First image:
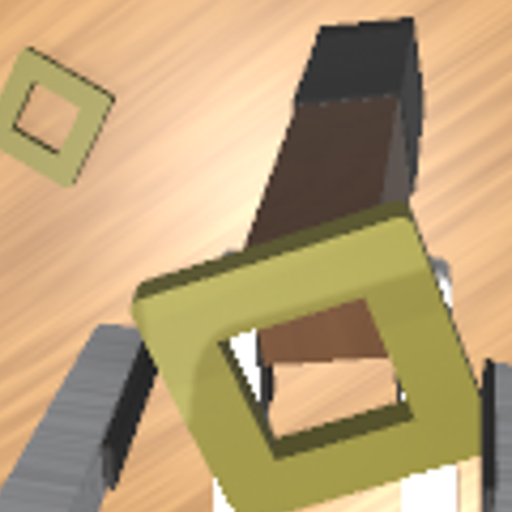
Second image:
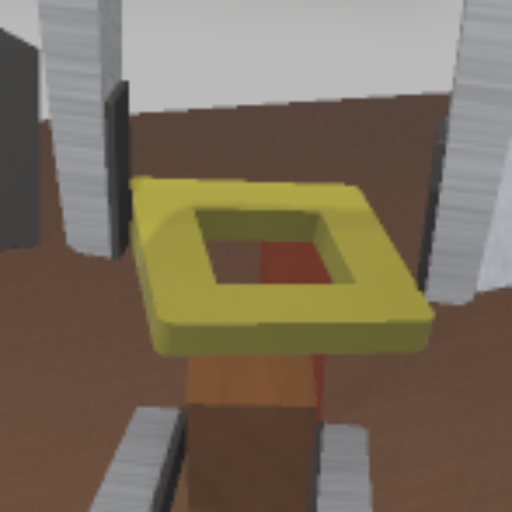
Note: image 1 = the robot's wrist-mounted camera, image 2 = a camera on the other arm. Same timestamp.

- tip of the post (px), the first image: [318, 305]
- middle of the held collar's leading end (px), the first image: [318, 360]
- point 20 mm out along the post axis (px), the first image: [302, 379]
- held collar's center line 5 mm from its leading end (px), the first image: [317, 379]
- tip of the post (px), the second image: [250, 365]
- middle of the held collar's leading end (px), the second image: [266, 276]
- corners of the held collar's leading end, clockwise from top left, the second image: [124, 207], [351, 214], [429, 352], [155, 358]
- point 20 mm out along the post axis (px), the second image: [254, 257]
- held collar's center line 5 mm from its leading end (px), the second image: [271, 248]
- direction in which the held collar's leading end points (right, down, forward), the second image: [-0.21, 0.89, 0.40]
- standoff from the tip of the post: 16.3 mm
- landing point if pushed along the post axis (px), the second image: [262, 363]
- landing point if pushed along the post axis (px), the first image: [330, 301]

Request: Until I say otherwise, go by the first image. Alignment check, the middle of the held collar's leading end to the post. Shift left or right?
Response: left

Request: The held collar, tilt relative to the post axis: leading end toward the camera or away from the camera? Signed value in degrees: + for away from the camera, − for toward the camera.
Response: 2

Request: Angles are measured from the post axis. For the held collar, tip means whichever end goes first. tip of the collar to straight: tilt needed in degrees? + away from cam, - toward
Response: -2°

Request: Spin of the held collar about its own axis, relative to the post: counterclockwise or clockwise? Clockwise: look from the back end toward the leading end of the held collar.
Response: counterclockwise

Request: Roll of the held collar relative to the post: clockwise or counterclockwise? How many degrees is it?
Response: 11° counterclockwise

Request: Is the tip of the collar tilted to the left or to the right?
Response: The tip is tilted to the left.

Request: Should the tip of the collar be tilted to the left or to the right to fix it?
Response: The tip should be tilted to the right.

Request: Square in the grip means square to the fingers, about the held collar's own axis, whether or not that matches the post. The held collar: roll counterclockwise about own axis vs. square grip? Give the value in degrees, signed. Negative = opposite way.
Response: 23

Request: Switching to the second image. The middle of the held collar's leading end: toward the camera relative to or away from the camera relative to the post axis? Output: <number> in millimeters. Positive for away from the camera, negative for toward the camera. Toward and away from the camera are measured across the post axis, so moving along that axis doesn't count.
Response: 0.6
